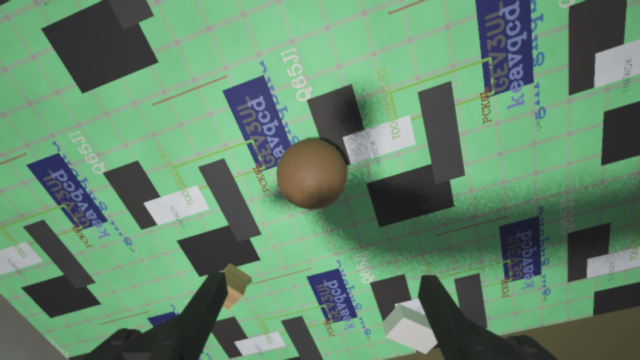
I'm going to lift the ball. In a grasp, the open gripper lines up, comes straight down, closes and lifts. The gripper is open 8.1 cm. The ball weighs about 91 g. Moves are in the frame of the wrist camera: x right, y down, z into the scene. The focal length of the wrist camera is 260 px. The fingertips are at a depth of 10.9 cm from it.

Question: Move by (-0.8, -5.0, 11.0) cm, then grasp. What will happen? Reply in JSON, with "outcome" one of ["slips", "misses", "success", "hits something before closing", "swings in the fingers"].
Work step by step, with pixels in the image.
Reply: Open fingertips: (263, 172) and (359, 173)
Their height above the table: 5.7 cm
Way in: clear.
The fingers overlap it by 0.9 cm from their tips.
They meet a corner or a slope.
That's too steep for friction to hold.
Answer: {"outcome": "slips"}

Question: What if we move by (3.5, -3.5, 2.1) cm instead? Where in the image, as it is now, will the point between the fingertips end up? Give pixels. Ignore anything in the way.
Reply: (392, 199)

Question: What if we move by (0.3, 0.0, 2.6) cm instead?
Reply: (327, 264)

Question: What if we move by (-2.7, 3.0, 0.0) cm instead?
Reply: (258, 355)

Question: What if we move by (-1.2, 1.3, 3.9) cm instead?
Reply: (301, 280)

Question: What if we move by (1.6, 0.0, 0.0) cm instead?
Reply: (359, 284)

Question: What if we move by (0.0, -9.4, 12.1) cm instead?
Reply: (321, 123)

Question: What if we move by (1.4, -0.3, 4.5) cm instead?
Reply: (345, 249)

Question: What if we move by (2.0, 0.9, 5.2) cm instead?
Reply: (353, 266)
